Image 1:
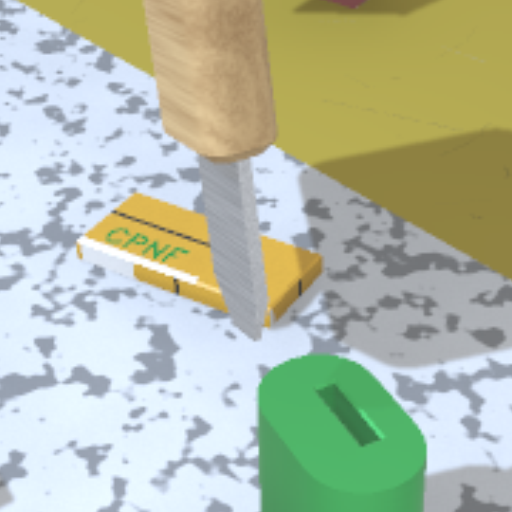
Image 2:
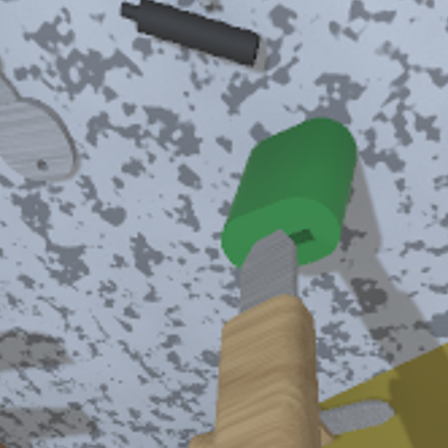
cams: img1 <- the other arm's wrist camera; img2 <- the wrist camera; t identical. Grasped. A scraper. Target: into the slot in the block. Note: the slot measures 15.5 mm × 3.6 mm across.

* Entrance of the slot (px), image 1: x=347, y=411
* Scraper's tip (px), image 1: x=246, y=332
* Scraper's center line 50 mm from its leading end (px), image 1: x=205, y=21
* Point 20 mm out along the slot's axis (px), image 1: x=349, y=317
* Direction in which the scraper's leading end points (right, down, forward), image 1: [0.08, 0.89, 0.46]
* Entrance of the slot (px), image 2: x=286, y=243
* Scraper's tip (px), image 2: x=268, y=237
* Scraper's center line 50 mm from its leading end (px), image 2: x=267, y=383
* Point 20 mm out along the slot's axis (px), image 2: x=272, y=294
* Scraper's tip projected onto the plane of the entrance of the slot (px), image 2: x=282, y=192
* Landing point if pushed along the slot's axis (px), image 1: x=249, y=414

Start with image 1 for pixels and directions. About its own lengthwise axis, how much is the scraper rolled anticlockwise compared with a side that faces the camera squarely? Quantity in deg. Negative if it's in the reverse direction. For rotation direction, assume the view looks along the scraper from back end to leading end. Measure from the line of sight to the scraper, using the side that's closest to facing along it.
+24

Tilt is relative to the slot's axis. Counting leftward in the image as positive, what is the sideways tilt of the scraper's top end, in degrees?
5°

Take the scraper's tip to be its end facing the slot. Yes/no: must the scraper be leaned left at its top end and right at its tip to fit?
no

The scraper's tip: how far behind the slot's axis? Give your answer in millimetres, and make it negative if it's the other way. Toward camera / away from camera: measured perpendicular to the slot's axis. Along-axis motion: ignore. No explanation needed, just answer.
-0.5

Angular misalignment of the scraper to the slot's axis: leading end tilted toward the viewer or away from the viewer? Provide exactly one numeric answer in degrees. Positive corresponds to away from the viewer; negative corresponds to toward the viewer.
-11

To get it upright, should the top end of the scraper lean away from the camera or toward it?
toward

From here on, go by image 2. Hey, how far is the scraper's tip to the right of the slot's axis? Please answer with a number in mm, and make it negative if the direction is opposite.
-4.7

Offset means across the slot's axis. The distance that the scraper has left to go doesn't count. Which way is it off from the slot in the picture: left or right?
Left

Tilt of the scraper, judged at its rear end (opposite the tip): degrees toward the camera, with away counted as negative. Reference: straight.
8°

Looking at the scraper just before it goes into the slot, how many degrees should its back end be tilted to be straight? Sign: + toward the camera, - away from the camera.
-8°
